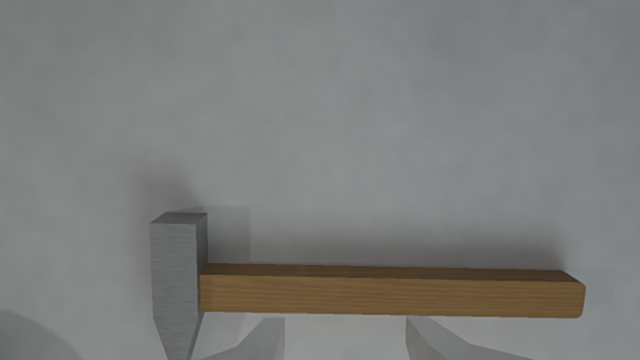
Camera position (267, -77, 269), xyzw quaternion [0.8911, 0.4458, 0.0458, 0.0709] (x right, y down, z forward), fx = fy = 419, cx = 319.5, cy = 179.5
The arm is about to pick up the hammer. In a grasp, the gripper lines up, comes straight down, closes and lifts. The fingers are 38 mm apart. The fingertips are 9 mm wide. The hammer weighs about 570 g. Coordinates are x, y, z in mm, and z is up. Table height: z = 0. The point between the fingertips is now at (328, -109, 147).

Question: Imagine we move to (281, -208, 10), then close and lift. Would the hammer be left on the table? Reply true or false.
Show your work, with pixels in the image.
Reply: Open fingertips: (131, 250) and (191, 249)
Their height above the table: 10 mm
Way in: a finger hits the hammer at (183, 265).
Answer: true

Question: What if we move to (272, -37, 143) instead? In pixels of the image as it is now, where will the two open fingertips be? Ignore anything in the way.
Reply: (365, 41) and (495, 41)

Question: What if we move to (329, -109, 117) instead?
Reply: (290, 291) and (389, 290)
